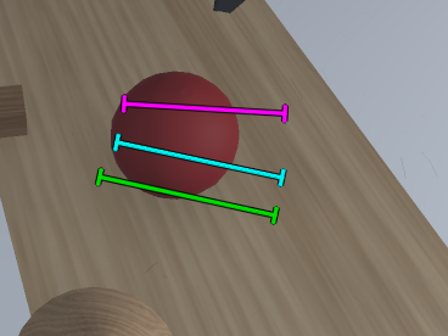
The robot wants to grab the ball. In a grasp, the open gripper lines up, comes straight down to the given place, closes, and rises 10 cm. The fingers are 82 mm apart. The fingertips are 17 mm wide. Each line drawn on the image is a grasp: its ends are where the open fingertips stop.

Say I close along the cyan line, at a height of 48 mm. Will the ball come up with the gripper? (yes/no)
no
